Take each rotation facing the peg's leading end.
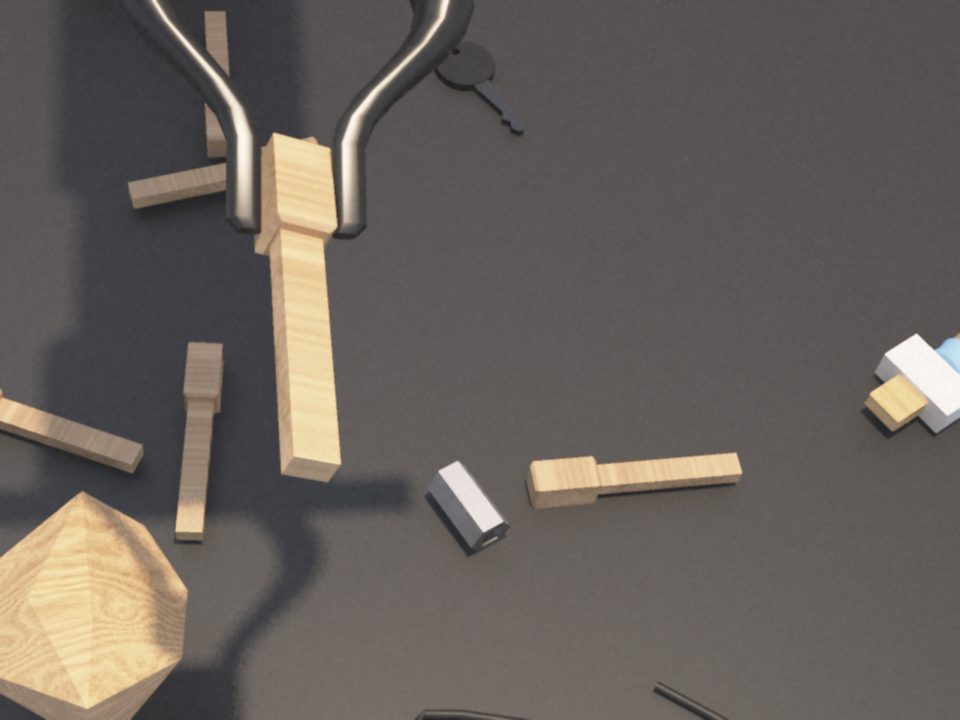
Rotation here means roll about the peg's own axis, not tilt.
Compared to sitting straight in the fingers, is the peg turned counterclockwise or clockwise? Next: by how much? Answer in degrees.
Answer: 15 degrees clockwise
